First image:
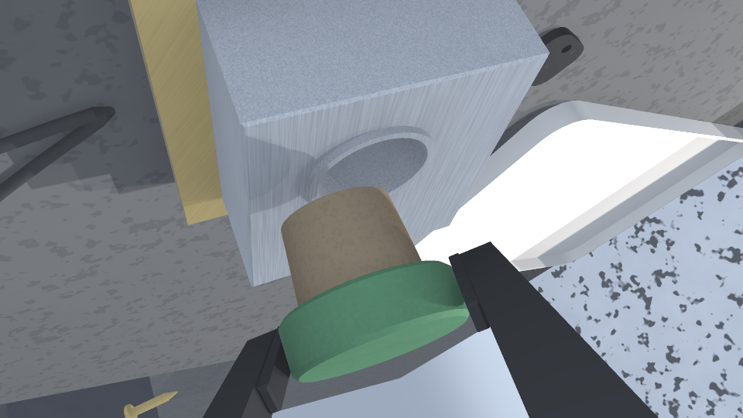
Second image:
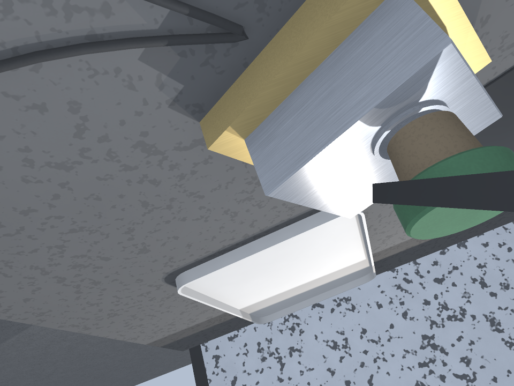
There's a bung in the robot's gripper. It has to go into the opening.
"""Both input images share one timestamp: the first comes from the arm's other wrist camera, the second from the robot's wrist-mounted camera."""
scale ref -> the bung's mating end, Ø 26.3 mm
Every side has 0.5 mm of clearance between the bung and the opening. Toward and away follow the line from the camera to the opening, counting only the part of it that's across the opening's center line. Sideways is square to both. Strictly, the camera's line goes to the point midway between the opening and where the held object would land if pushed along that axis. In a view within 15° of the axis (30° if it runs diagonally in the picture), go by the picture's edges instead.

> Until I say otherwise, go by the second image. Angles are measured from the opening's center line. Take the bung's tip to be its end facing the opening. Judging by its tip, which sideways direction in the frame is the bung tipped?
Right

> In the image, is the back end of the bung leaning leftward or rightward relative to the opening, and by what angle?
Leftward, 4°

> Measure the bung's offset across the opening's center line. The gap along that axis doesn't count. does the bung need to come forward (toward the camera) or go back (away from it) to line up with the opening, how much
back, 13.4 mm
